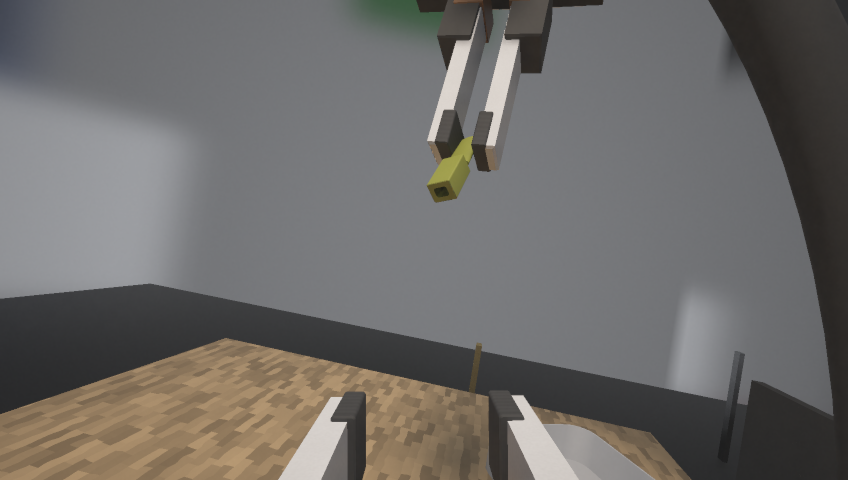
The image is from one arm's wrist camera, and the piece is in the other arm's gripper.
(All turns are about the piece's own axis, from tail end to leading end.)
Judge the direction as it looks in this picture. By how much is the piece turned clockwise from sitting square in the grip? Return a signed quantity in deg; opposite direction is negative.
-20
